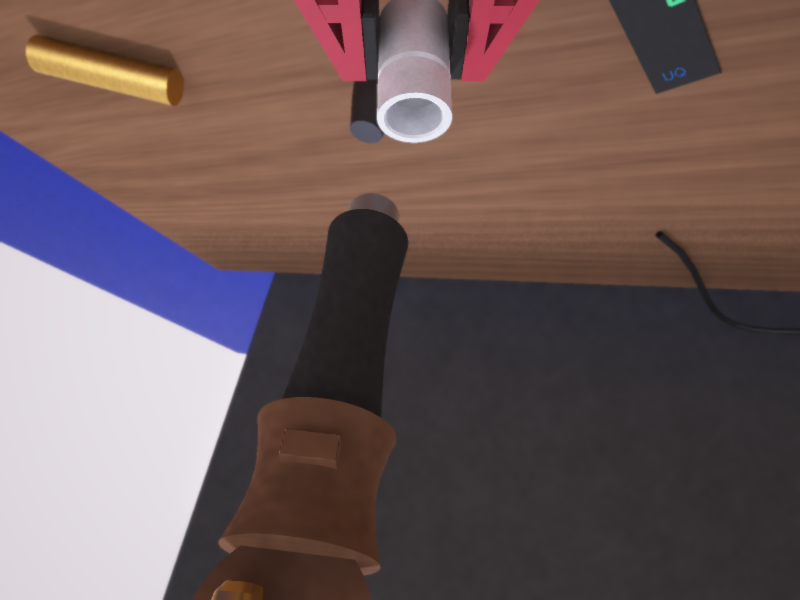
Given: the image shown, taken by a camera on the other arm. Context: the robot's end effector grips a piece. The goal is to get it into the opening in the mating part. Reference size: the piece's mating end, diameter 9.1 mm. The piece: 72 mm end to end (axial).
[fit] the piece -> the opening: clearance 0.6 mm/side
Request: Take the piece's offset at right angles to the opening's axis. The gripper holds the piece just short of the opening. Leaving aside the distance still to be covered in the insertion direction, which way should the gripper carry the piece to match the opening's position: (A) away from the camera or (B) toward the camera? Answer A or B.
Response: B
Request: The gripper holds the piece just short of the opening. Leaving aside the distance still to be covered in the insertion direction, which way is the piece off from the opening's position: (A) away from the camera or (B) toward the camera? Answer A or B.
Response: A
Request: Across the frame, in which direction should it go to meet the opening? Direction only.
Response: right
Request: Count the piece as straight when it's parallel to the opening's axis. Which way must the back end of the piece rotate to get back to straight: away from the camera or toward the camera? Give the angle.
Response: Away from the camera, 19°
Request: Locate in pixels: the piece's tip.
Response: [374, 212]
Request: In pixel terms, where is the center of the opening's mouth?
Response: [414, 119]
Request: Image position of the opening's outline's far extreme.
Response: [413, 137]
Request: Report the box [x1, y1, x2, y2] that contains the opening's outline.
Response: [386, 99, 442, 136]
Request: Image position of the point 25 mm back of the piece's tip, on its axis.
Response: [349, 326]
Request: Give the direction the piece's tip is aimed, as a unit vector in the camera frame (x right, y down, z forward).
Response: [0.10, -0.78, 0.62]
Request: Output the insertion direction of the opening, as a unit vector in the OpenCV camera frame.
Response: [0.00, -0.94, 0.33]
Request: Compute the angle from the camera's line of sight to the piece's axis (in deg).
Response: 43
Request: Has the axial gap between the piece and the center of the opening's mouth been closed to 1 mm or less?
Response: no
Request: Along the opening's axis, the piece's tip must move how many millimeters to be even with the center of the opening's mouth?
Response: 18 mm
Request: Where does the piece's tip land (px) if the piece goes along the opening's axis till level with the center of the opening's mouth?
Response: [375, 128]
